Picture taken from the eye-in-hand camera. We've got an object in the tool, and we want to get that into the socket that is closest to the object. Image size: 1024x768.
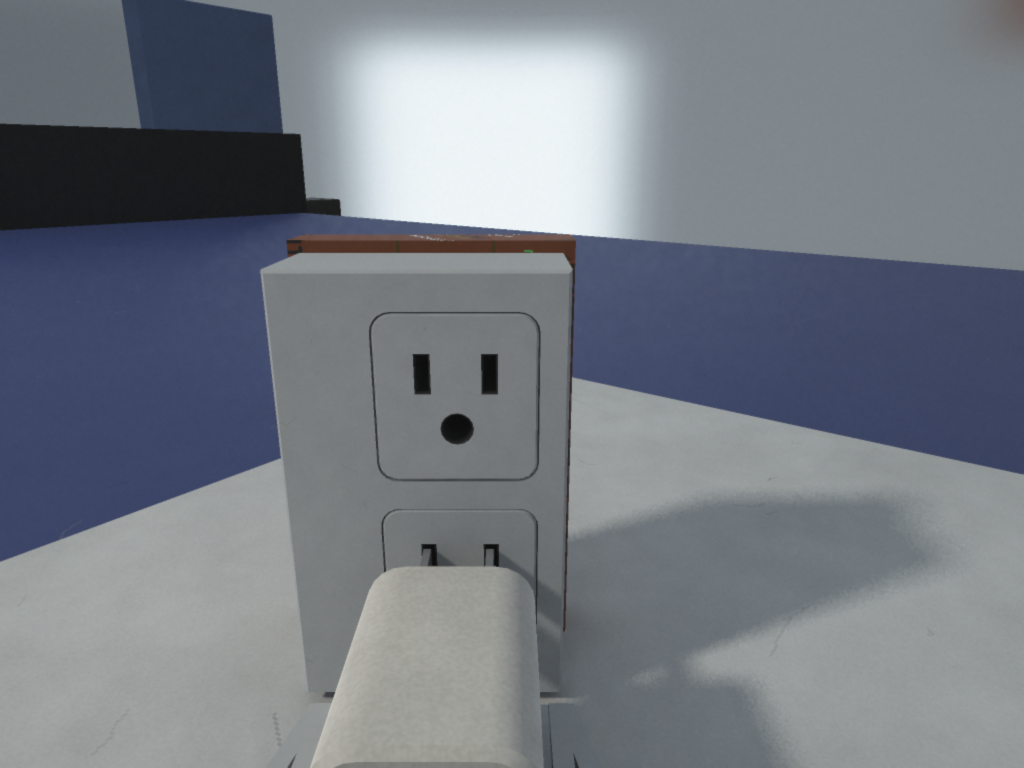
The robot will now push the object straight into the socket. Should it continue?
Yes. It's lined up and straight, so push it straight in.
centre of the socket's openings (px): (461, 582)
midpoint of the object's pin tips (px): (459, 583)
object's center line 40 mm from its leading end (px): (440, 734)
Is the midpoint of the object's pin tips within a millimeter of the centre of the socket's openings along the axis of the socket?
yes
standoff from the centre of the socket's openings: 0 mm
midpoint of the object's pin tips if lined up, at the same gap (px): (461, 582)
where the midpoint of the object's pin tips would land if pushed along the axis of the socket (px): (459, 582)
